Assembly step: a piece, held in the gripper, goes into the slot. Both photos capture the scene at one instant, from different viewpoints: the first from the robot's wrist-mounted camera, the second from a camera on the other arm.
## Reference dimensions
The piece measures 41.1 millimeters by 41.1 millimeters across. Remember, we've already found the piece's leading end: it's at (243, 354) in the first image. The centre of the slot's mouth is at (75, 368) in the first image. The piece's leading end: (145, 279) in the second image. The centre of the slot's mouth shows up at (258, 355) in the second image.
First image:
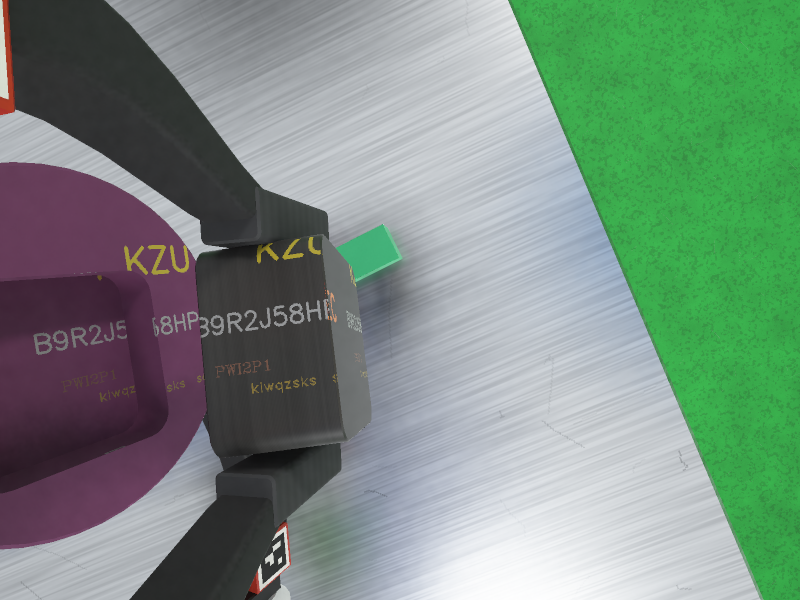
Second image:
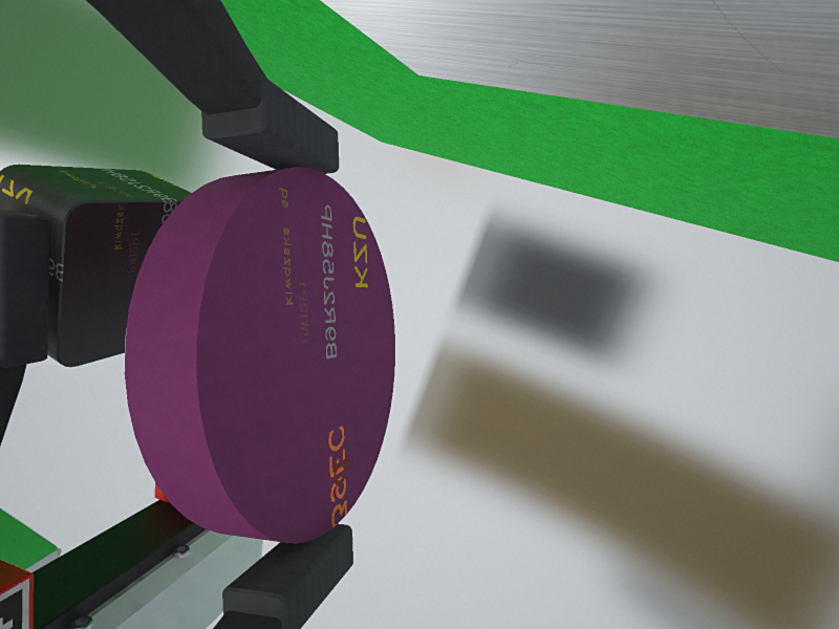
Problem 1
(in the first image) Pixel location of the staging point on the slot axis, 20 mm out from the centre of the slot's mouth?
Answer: (130, 368)

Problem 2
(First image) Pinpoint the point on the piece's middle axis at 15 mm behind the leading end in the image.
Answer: (306, 345)

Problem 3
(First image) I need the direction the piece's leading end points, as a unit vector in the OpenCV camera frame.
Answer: [-0.99, 0.14, 0.05]

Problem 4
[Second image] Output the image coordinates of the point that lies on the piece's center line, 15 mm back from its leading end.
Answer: (105, 257)

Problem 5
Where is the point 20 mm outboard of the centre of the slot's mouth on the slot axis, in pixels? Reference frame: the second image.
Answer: (190, 355)

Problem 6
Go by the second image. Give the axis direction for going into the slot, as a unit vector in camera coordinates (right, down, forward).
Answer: [0.94, -0.02, -0.33]

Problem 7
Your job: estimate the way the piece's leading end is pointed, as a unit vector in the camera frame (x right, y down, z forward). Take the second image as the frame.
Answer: [0.85, 0.41, -0.32]

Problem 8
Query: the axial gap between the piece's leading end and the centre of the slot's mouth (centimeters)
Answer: 3.2

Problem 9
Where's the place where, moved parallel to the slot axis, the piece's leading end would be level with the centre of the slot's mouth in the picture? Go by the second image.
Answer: (251, 273)

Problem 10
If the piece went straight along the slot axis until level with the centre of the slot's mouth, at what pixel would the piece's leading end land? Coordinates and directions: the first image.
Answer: (153, 356)

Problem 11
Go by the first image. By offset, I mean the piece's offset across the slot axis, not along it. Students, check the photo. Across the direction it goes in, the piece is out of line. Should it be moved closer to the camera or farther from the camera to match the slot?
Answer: Closer

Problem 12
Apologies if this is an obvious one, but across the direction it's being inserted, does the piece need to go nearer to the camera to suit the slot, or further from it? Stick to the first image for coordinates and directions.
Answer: nearer

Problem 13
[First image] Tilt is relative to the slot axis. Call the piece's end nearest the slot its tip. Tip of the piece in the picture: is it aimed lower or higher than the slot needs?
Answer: lower

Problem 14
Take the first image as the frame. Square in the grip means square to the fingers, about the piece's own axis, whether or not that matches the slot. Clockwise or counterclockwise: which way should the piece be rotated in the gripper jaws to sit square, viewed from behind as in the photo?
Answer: Counterclockwise

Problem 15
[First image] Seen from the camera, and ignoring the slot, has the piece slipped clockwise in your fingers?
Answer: Yes

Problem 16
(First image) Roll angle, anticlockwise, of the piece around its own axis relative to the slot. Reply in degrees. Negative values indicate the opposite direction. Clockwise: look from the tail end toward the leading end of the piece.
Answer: -11

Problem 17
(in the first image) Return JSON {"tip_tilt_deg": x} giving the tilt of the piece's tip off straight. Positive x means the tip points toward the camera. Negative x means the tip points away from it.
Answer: {"tip_tilt_deg": 25}

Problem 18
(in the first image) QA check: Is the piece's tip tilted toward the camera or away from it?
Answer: The tip is tilted 25° toward the camera.

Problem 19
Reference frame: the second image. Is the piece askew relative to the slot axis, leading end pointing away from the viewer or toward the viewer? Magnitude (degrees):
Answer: 2° toward

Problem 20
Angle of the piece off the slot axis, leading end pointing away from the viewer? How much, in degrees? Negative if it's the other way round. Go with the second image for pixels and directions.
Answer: -2
